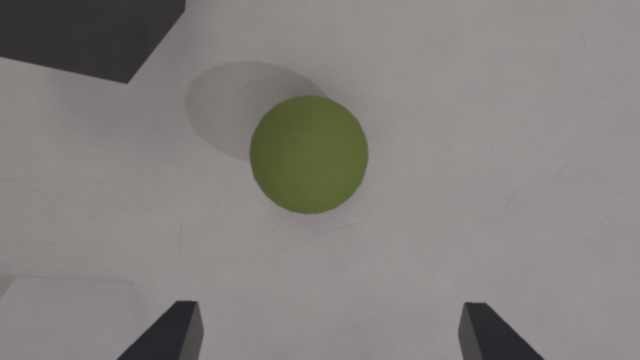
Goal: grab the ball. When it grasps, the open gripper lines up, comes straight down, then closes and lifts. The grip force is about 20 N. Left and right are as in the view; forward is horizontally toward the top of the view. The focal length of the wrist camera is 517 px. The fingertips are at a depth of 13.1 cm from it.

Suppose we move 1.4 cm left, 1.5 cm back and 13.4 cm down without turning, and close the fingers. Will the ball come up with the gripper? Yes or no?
No

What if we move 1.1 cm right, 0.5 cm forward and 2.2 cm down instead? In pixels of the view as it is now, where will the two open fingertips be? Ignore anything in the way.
(254, 243) and (488, 244)

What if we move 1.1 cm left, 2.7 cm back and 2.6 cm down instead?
(196, 308) and (398, 309)

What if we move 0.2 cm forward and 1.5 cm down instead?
(211, 266) and (450, 267)

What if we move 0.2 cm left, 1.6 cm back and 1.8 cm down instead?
(213, 304) and (432, 305)

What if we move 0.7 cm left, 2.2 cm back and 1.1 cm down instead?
(194, 335) and (416, 336)
